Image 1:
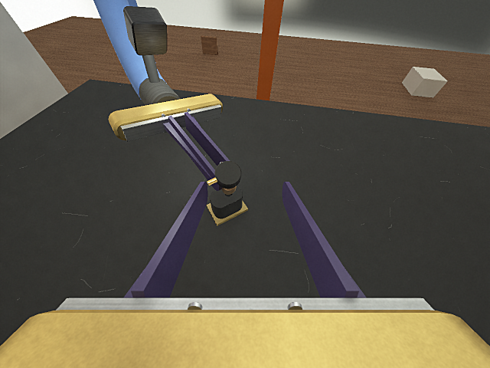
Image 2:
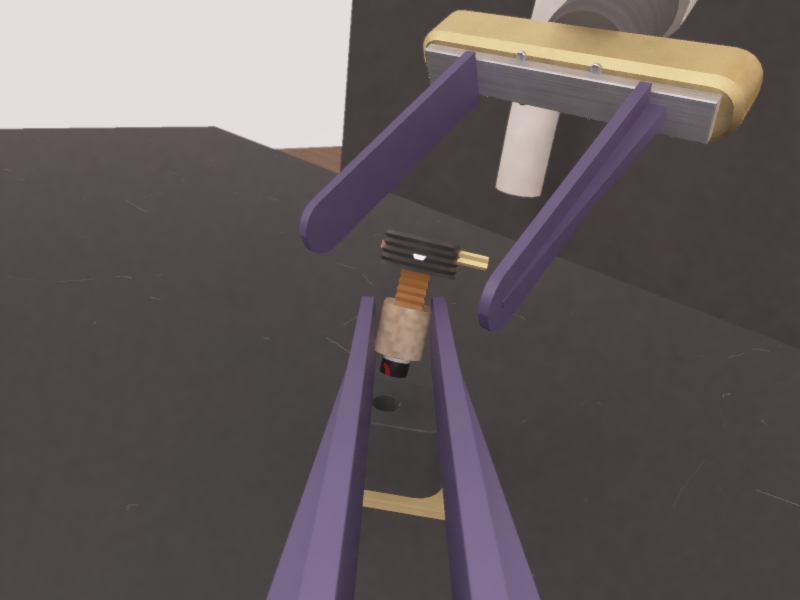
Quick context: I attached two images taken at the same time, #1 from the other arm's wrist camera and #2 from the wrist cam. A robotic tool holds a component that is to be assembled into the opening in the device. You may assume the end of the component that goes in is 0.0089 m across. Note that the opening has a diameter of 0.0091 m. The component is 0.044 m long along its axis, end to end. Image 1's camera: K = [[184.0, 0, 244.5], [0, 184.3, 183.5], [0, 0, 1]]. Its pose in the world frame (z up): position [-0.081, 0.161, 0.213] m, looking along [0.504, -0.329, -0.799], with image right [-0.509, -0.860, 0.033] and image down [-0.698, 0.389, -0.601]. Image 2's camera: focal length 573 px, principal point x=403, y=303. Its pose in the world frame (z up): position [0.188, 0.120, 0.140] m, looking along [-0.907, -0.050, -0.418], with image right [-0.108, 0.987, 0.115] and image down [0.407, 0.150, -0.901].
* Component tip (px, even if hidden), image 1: x=226, y=186
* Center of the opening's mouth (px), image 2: x=386, y=403
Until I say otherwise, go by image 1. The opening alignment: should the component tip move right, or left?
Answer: Right
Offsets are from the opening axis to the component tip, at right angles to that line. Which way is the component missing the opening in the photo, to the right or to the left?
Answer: It's missing it to the left.
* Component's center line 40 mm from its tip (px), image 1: x=228, y=174
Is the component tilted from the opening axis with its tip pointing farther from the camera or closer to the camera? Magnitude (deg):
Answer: Farther, 19°
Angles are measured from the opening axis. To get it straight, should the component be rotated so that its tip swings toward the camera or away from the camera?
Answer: Toward the camera
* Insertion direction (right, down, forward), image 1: [-0.03, 0.60, 0.80]
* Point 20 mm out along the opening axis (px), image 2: x=392, y=350
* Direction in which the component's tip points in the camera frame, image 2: [-0.22, 0.97, 0.11]
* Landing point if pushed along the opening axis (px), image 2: x=388, y=405
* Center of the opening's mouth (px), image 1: x=228, y=193
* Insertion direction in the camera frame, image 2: [-0.12, 0.90, 0.42]
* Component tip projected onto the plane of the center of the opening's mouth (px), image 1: x=227, y=192
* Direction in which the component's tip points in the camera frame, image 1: [-0.12, 0.31, 0.94]
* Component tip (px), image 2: x=393, y=373
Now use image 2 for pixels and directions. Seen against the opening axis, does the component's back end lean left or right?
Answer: Right
